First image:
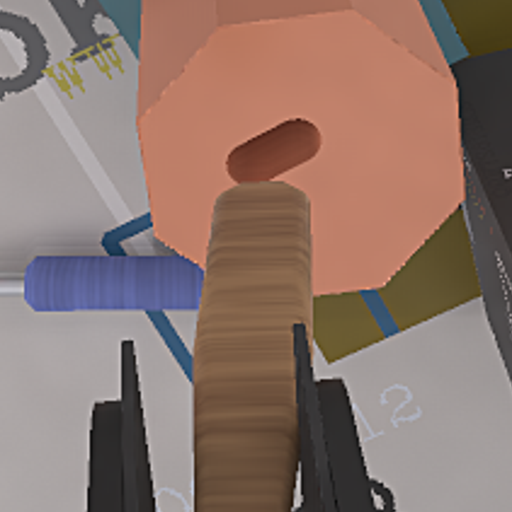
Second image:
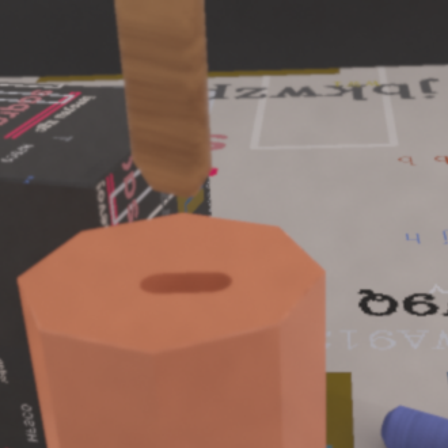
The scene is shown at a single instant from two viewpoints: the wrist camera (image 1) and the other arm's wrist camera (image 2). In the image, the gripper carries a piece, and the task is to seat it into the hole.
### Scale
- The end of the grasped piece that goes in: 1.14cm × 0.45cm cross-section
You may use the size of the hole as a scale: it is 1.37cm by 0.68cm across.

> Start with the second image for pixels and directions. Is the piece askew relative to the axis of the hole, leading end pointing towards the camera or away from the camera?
Away

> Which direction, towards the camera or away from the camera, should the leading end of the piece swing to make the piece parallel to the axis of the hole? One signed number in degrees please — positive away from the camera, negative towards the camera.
-9

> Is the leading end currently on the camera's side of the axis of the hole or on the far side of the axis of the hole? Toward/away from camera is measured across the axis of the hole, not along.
Camera's side

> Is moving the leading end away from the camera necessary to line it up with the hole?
Yes

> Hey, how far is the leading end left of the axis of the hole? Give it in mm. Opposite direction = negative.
0.5

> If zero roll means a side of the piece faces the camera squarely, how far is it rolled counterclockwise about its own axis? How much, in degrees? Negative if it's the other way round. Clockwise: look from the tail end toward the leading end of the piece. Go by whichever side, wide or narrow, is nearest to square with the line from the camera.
-32

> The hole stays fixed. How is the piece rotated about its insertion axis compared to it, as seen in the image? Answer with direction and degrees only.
clockwise 25 degrees

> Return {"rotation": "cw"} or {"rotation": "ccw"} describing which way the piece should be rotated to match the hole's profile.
{"rotation": "ccw"}
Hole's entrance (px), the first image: [273, 152]
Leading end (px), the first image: [263, 191]
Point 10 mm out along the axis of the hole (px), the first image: [279, 193]
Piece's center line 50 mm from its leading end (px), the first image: [246, 452]
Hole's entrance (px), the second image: [185, 282]
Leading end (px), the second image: [174, 189]
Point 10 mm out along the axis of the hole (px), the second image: [180, 219]
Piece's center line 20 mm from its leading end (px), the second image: [162, 45]
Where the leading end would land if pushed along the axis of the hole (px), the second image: [183, 299]
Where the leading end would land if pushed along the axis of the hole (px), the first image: [254, 123]
